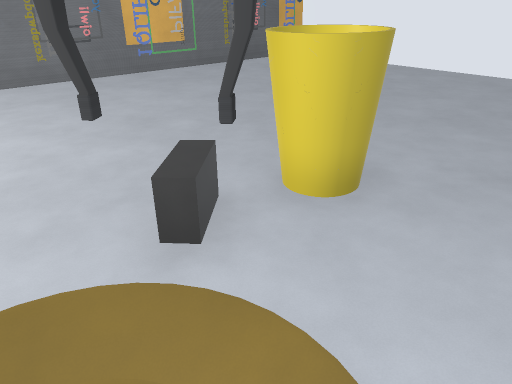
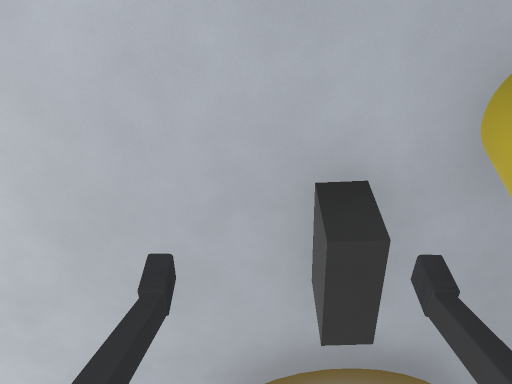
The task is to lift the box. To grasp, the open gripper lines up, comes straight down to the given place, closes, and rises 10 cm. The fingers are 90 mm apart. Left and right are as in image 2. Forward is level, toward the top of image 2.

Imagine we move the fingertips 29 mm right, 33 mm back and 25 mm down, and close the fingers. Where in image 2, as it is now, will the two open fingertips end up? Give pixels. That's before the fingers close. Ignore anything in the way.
(252, 279) and (445, 280)

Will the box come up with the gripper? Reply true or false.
true
